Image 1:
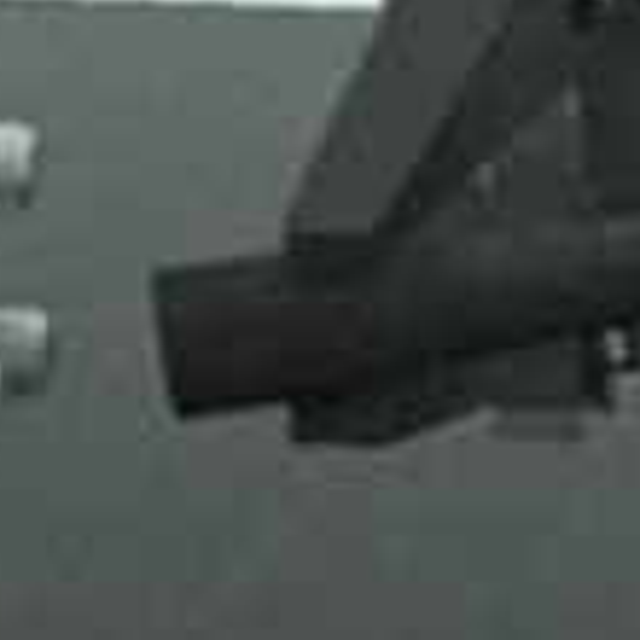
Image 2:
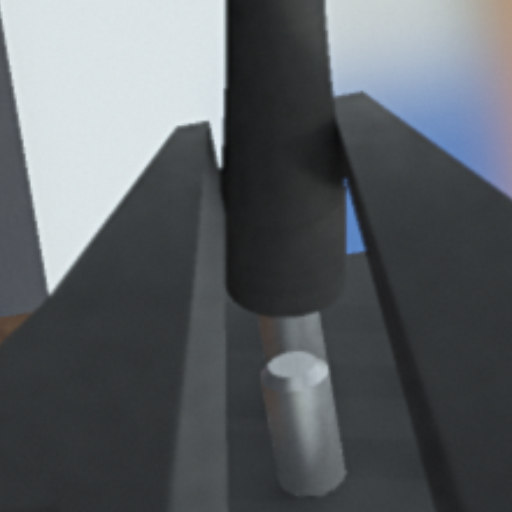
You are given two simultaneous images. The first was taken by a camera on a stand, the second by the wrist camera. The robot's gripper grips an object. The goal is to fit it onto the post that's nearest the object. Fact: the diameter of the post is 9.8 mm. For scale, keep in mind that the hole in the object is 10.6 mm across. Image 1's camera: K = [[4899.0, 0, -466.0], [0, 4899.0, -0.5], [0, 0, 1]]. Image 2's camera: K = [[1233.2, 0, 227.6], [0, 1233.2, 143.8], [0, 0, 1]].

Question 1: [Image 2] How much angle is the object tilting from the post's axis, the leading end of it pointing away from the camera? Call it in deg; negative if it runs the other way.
11.2

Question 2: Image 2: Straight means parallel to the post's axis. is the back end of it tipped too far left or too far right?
right
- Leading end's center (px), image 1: (164, 345)
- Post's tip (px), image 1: (49, 354)
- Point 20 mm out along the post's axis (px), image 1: (226, 355)
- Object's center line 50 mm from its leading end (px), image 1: (620, 275)
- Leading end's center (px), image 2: (285, 281)
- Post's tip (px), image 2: (292, 364)
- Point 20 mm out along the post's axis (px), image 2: (270, 236)
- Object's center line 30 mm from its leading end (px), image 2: (278, 89)
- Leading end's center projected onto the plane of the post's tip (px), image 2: (299, 363)
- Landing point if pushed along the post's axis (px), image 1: (49, 345)
